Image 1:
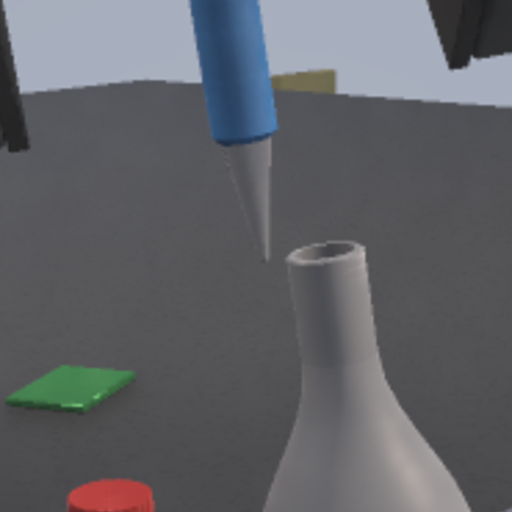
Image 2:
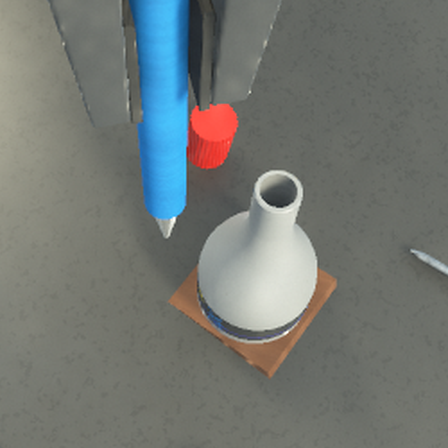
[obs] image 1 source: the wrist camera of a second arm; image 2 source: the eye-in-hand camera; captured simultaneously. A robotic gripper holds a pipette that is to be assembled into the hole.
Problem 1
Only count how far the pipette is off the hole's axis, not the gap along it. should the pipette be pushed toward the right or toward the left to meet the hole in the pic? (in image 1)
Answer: toward the right
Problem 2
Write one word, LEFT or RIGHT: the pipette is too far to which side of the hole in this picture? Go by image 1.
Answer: LEFT
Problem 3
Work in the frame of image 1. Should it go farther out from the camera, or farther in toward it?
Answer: Farther out from the camera, 32.3 mm.
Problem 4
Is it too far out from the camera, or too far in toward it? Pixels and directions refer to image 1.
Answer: Too far in toward the camera, 32.3 mm.
